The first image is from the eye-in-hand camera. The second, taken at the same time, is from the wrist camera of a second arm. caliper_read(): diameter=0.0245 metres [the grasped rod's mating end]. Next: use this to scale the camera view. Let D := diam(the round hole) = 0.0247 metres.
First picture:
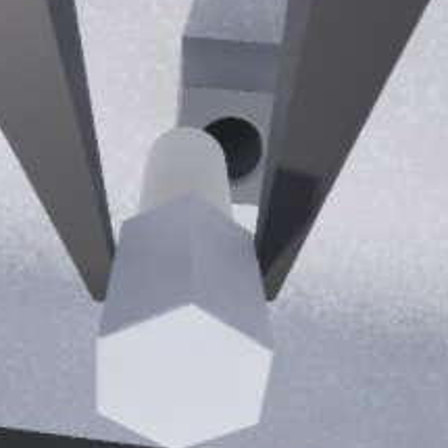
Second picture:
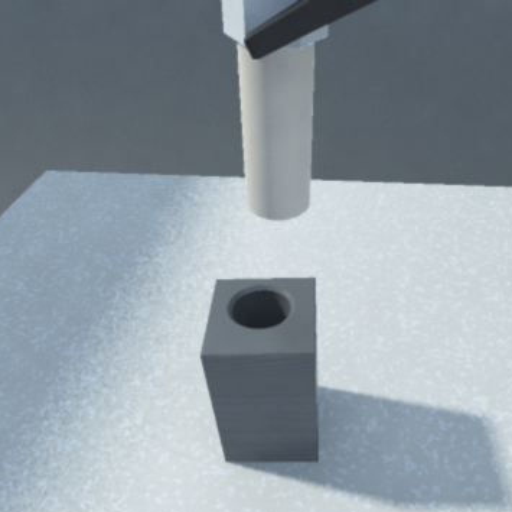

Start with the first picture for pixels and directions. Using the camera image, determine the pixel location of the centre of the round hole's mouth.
(229,151)

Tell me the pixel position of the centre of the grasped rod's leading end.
(185,165)

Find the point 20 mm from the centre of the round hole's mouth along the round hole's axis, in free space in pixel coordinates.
(233,174)

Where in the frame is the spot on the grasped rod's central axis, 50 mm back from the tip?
(184,239)

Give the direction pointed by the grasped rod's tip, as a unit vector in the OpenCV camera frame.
[0.00, -0.55, 0.84]

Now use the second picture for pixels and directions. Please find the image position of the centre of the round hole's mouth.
(261,305)

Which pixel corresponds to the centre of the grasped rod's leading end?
(278,206)

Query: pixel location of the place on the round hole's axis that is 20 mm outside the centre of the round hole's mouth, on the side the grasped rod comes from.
(256,266)

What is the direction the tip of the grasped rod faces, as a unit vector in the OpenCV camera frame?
[-0.01, 0.73, 0.68]

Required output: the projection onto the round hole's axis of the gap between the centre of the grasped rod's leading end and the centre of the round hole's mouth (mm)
35.9 mm

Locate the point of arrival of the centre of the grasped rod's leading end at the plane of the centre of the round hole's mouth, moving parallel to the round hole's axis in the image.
(283,279)

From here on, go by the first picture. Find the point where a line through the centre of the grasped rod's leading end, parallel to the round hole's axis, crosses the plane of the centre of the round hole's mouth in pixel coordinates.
(184,124)

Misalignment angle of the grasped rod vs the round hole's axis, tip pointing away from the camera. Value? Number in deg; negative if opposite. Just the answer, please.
3

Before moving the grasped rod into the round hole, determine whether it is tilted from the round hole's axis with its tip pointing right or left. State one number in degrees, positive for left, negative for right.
0

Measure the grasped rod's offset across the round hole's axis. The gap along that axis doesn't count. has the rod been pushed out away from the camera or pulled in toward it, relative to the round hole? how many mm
pulled in toward the camera, 12.1 mm

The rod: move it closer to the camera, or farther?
Farther
